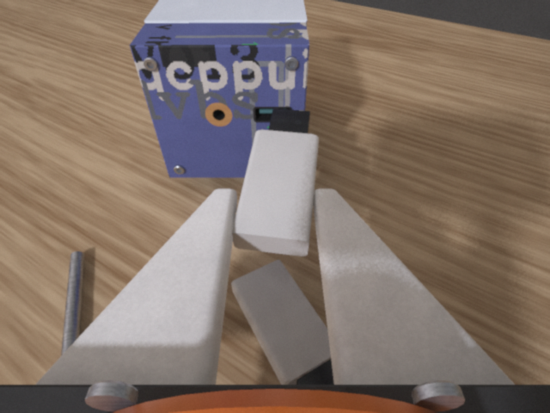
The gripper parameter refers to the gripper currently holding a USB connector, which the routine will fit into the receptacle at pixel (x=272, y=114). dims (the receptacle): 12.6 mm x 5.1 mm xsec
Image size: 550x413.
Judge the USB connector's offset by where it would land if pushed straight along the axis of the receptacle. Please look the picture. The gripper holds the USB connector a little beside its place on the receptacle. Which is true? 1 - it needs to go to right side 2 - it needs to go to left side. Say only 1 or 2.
2

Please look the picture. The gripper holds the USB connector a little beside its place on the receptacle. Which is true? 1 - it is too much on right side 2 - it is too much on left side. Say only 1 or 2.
1

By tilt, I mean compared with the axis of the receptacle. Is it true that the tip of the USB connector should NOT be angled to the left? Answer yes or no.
no

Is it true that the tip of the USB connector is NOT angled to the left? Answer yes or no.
yes

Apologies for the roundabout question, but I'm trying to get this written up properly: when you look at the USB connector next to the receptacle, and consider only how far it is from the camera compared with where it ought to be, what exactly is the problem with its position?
It's too close to the camera

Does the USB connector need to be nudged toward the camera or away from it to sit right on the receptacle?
Away from it

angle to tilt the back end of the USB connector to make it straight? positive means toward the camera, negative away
+9.2°
